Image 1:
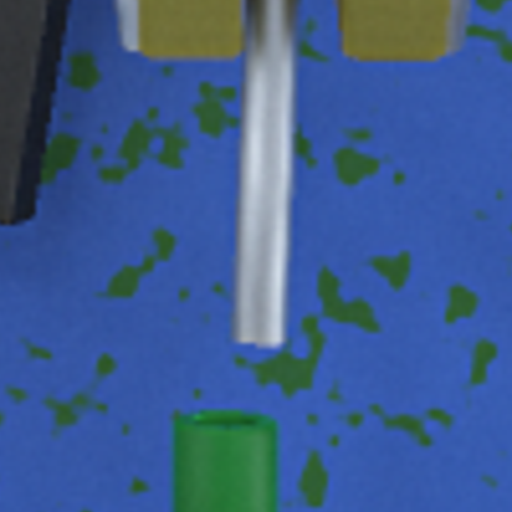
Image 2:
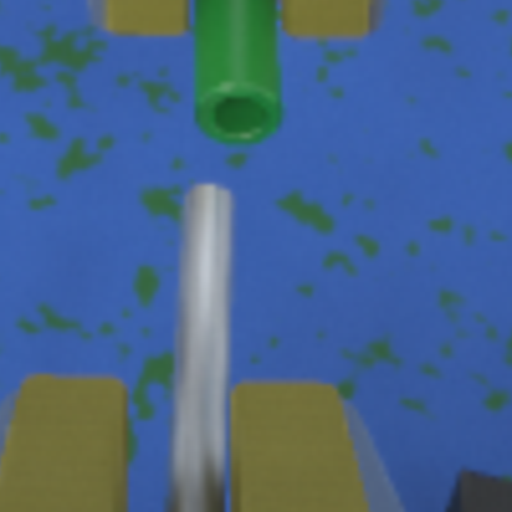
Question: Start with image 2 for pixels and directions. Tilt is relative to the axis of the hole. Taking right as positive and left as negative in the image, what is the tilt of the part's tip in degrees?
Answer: 3°
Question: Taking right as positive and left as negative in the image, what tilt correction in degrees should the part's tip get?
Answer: -3°
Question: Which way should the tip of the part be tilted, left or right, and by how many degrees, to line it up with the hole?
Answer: Left, 3 degrees
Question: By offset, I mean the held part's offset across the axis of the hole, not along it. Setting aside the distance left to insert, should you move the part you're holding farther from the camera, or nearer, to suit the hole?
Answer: Nearer
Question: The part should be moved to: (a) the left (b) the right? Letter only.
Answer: b
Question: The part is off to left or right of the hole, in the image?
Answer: Left
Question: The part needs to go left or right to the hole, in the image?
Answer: Right
